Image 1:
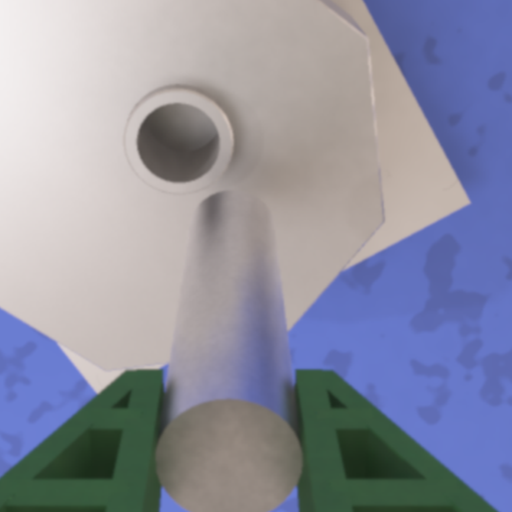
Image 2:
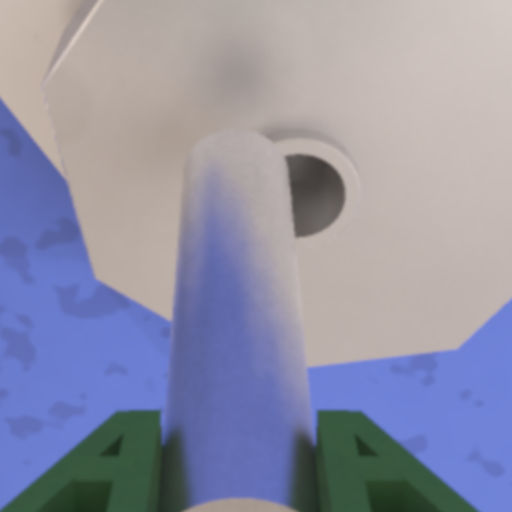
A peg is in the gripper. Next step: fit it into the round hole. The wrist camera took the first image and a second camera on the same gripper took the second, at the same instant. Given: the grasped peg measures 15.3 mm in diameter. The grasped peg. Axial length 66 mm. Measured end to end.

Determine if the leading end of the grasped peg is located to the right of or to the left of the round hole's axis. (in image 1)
right
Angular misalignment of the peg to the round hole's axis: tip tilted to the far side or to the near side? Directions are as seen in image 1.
far side
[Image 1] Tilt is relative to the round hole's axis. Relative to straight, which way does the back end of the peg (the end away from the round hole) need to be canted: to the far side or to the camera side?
Far side
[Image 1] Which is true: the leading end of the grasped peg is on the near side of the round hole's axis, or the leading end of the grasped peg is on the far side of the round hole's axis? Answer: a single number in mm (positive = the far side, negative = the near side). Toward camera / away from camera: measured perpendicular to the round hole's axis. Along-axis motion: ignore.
10.6
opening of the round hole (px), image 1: [178, 143]
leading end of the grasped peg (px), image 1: [232, 230]
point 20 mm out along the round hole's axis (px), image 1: [171, 180]
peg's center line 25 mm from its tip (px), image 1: [231, 291]
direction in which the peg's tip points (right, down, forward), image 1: [0.01, -0.35, 0.94]
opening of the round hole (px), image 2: [297, 196]
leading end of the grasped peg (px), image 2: [235, 175]
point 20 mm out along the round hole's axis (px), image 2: [304, 264]
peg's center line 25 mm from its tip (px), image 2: [236, 279]
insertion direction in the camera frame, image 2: [0.00, -0.53, 0.85]
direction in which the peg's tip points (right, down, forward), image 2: [-0.01, -0.57, 0.82]
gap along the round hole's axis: 14.2 mm
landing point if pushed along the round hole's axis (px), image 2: [235, 132]
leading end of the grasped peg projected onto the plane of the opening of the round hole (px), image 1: [232, 201]
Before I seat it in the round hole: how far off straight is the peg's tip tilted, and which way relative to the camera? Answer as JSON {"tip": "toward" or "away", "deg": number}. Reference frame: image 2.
{"tip": "toward", "deg": 2}
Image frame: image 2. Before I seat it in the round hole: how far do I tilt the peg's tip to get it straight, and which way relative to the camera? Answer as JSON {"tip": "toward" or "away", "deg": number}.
{"tip": "away", "deg": 2}
